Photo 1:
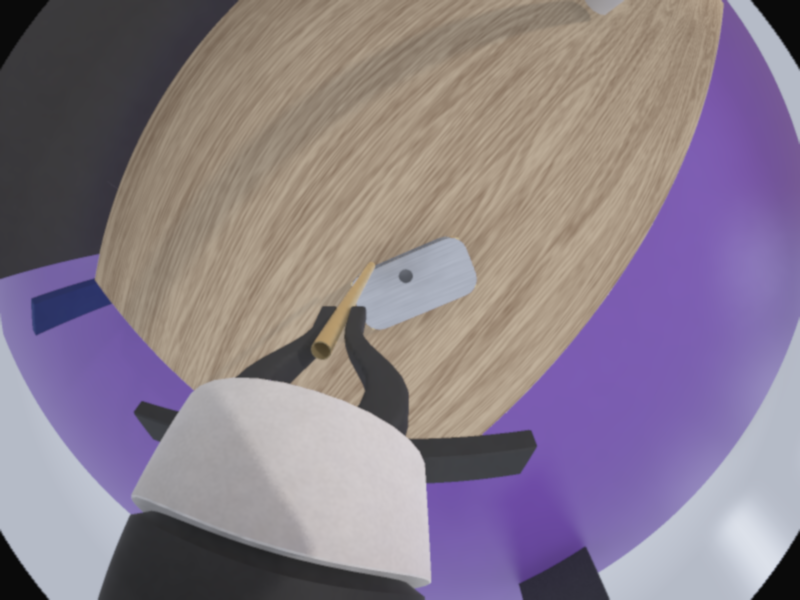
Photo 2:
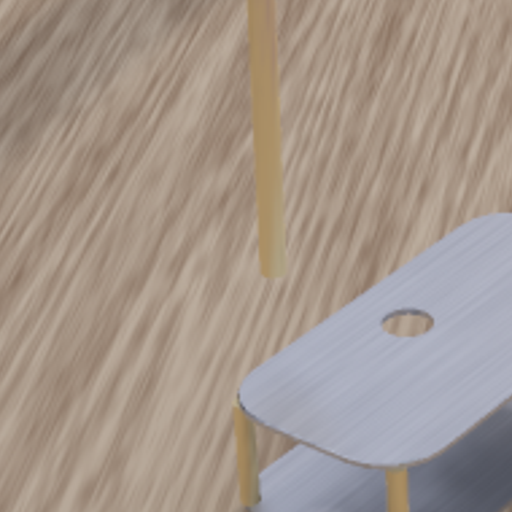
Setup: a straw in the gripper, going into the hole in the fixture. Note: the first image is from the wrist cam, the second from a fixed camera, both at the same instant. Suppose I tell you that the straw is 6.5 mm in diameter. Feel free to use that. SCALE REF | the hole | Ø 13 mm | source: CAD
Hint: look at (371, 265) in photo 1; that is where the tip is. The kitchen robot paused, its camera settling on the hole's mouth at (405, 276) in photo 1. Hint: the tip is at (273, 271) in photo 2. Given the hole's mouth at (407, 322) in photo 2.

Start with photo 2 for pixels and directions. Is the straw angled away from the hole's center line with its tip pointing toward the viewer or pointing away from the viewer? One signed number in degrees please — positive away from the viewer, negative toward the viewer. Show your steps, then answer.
Tip at (273, 271)
50 mm back along its center line: (264, 84)
If it were straight, that would be at (260, 83)
The difference has a component of 1.8 px toward the viewer
At about 2.01 px/mm, that's 1.8 / 2.01 = 0.9 mm
Its back end leans asin(0.9 / 50) = 1° that way, so its tip points away from the viewer
Answer: 1
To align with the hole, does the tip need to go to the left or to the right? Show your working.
Tip at (273, 271), hole at (407, 322)
Gap along the axis ≈ 17.8 mm
Pushed straight in, it lands at (277, 334)
Its miss has a component of 130.1 px to the left
Scale that way ≈ 4.13 px/mm
Offset = 130.1 / 4.13 = 31.5 mm
Answer: right
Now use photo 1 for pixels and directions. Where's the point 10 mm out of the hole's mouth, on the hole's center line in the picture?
(405, 278)
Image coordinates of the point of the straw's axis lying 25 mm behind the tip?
(368, 271)
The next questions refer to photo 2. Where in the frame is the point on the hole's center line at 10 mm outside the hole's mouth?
(406, 287)
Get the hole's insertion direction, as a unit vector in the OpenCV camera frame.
[0.04, 0.83, 0.56]
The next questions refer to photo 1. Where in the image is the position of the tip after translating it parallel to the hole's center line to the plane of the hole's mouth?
(373, 263)
